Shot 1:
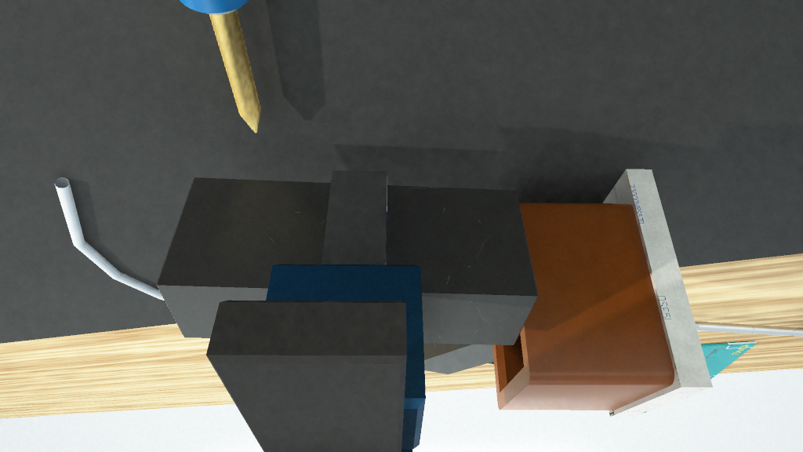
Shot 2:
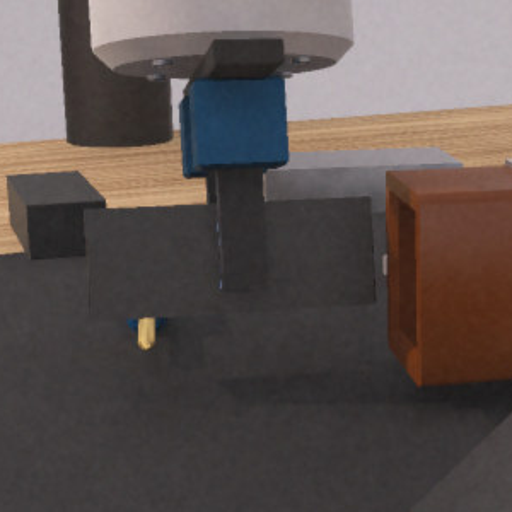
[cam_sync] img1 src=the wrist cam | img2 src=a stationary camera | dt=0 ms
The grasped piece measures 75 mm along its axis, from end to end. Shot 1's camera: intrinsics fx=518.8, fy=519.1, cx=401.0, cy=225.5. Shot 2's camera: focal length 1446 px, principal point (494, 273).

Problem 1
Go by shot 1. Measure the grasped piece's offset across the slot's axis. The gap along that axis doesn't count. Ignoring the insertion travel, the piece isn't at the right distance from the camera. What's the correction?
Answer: Move it farther from the camera.
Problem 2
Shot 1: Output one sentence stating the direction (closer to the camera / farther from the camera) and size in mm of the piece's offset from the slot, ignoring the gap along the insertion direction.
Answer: The piece is 28.8 mm closer to the camera.
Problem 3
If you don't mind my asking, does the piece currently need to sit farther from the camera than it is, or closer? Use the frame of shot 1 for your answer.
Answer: farther
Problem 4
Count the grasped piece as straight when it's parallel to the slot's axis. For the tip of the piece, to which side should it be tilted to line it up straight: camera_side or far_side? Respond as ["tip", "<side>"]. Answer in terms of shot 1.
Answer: ["tip", "camera_side"]
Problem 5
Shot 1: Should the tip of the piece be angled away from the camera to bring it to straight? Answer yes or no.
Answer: no
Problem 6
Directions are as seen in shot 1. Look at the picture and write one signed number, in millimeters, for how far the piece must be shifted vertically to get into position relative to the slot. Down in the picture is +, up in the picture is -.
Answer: +10.8 mm
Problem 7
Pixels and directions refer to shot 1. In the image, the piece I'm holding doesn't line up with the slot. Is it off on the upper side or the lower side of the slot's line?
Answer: upper
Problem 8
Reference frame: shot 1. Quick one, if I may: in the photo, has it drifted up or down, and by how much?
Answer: Up, 10.8 mm
